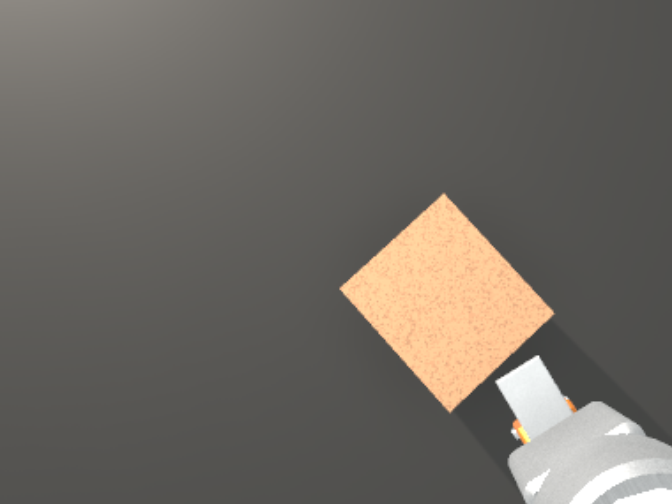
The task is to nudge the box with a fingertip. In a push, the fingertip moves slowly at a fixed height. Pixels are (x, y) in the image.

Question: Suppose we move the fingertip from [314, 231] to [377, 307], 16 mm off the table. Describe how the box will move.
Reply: It slides, and turns counterclockwise by about 35° (seen from above).
